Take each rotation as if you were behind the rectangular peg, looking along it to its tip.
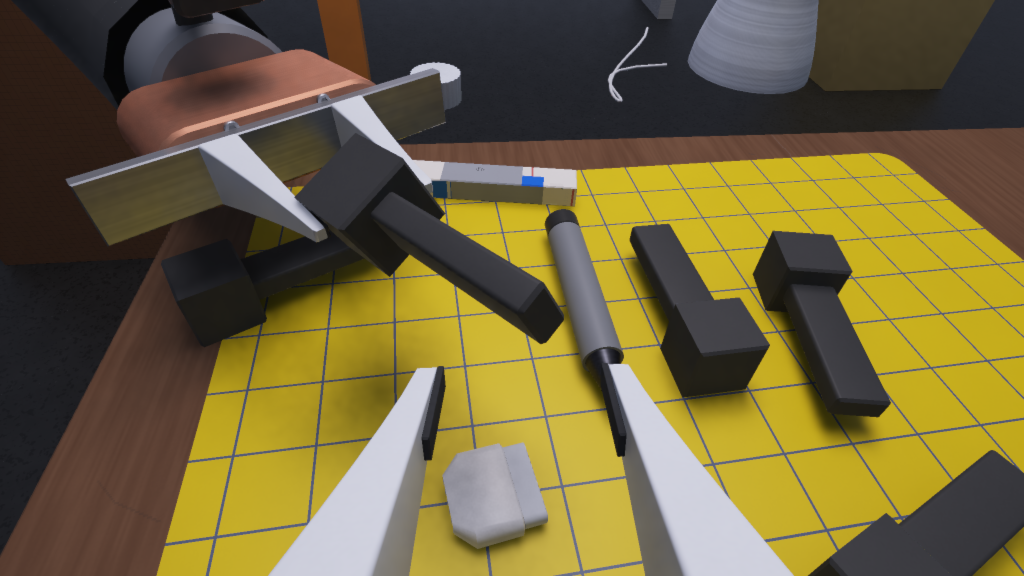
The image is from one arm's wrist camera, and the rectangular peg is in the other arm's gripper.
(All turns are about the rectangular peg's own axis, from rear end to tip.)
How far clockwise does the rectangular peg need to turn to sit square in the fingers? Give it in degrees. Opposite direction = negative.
-26.3
